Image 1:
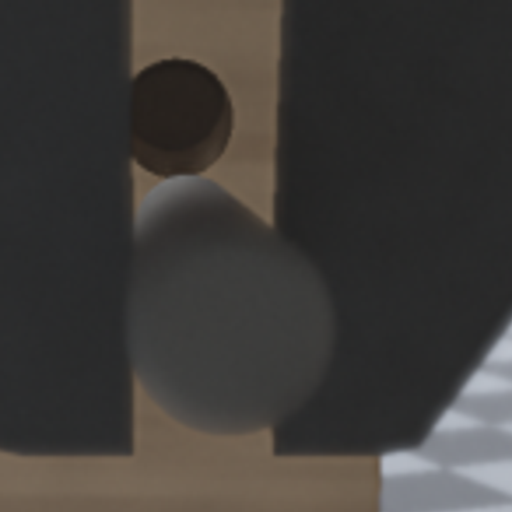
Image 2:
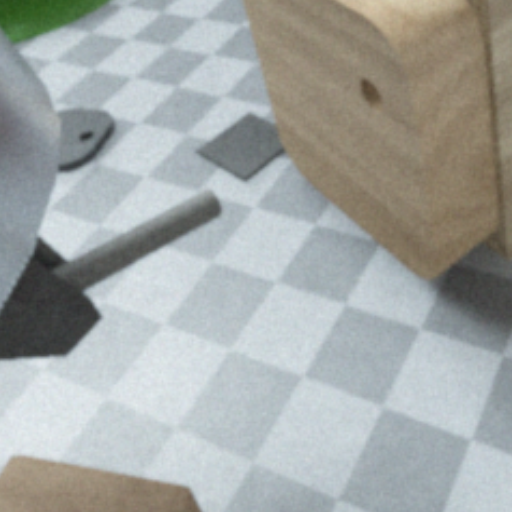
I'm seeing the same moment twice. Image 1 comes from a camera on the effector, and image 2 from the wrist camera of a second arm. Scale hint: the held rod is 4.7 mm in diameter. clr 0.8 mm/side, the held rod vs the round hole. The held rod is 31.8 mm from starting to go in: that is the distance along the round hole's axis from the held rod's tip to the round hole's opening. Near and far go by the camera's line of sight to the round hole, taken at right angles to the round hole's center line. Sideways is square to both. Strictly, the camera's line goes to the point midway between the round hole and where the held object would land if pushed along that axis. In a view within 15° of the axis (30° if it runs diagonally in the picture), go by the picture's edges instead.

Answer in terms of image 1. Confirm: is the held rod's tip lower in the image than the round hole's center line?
Yes
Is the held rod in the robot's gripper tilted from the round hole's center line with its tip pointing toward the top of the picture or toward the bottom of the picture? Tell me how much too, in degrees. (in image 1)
4.9 degrees down
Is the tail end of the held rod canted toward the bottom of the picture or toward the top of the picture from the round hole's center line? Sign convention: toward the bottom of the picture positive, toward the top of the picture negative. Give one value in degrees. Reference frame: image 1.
-4.9
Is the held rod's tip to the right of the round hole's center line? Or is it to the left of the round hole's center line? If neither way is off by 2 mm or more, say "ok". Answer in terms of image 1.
ok
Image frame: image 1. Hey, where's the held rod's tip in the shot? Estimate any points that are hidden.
(187, 231)
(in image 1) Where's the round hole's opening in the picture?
(175, 119)
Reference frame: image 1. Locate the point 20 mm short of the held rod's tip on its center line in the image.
(199, 259)
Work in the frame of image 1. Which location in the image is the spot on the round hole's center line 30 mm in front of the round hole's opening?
(183, 182)
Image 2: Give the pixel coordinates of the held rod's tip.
(215, 201)
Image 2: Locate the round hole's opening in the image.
(371, 95)
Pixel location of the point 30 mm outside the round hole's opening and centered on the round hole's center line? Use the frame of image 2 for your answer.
(222, 186)
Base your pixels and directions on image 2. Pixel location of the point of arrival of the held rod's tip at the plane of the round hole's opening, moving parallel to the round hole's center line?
(373, 103)
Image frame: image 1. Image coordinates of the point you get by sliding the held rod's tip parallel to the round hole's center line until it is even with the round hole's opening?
(178, 154)
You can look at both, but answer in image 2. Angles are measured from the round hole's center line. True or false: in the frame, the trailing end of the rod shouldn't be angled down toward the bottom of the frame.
False
